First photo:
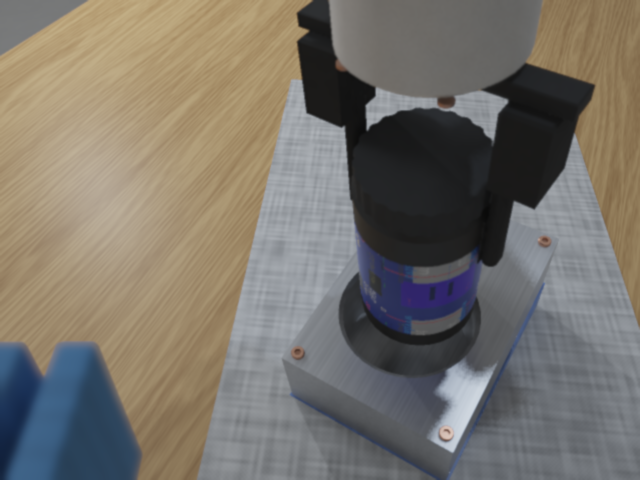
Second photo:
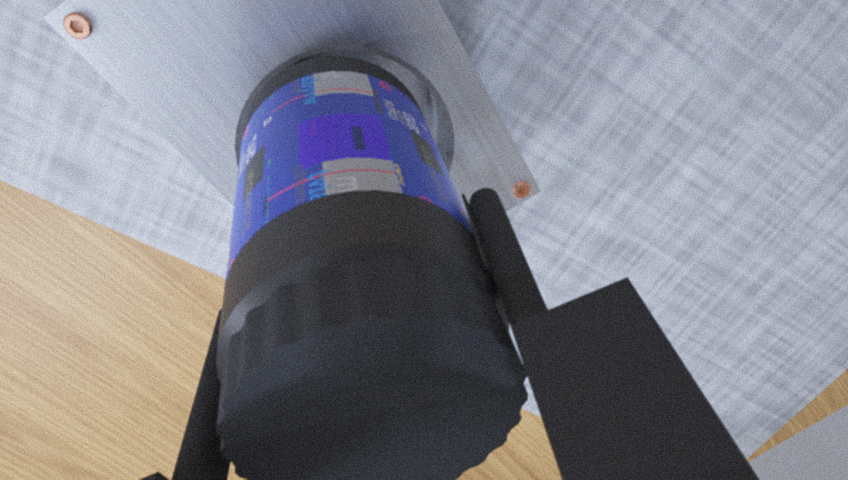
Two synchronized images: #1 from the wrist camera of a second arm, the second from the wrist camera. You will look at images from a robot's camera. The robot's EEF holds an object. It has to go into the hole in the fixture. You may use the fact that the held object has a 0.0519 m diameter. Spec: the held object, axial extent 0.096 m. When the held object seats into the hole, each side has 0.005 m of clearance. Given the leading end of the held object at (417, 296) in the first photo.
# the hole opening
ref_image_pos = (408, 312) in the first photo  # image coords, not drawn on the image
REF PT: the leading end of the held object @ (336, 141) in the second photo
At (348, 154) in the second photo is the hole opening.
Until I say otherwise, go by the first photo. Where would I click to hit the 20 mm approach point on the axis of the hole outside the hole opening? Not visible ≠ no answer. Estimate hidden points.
(410, 289)
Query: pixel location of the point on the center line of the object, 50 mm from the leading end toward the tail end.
(420, 235)
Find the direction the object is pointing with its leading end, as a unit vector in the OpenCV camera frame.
[0.10, 0.56, 0.82]
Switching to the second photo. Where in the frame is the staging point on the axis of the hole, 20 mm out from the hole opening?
(353, 187)
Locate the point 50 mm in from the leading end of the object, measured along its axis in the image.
(353, 247)
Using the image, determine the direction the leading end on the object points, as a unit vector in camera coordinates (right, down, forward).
[-0.19, -0.60, 0.77]
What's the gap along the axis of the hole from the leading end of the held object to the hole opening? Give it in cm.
0.4 cm
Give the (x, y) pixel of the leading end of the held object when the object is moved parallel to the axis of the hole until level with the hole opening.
(336, 135)
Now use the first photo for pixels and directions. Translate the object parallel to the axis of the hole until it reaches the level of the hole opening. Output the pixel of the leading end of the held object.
(417, 300)
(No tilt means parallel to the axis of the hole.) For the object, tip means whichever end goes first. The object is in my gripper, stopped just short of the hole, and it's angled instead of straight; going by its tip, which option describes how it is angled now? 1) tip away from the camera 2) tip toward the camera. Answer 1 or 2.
1
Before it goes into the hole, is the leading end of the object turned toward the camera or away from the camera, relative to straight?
away
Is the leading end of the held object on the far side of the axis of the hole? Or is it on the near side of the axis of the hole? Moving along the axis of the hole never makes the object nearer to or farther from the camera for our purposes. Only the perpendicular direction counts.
far side
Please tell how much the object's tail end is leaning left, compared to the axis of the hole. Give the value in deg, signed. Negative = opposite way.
+1
